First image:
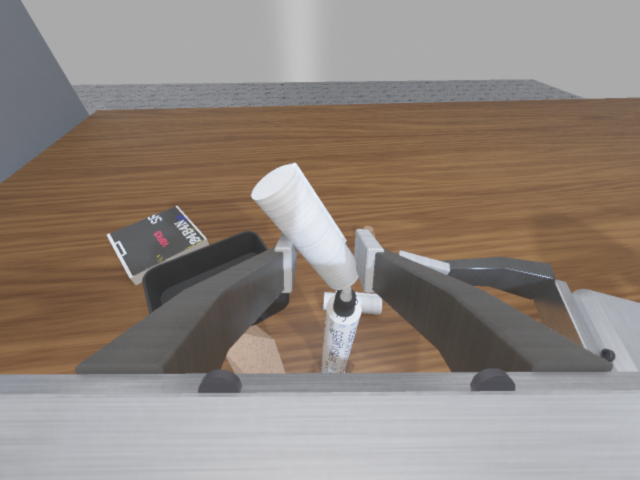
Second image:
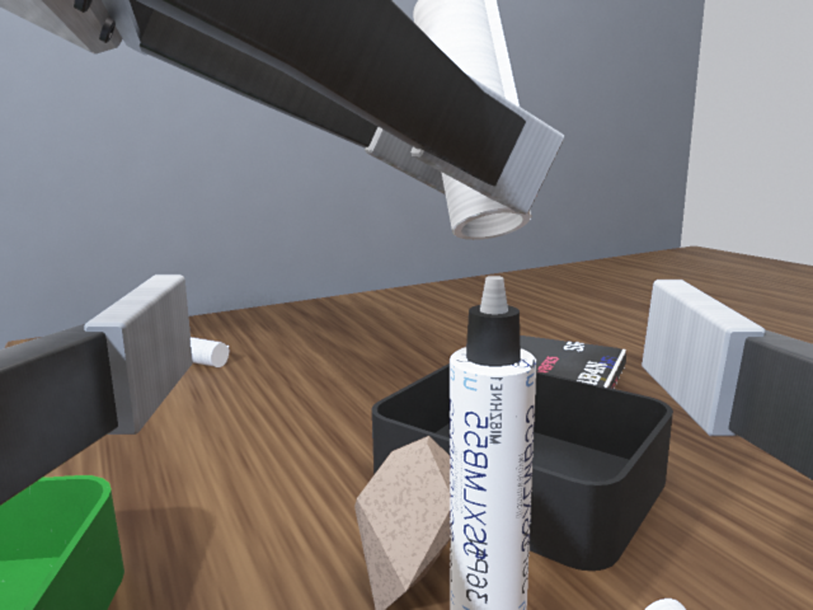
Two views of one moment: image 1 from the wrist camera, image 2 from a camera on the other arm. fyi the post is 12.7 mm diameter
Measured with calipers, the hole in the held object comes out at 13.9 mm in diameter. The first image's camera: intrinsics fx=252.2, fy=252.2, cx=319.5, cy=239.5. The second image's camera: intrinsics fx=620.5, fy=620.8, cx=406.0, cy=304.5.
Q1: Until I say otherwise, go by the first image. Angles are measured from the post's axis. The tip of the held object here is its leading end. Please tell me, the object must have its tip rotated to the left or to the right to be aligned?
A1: To the left.
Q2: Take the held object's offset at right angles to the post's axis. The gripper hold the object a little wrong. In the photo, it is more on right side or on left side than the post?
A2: Left side
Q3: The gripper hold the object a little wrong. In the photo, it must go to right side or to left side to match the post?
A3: Right side
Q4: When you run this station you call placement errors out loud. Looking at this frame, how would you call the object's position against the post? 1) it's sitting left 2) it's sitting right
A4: 1
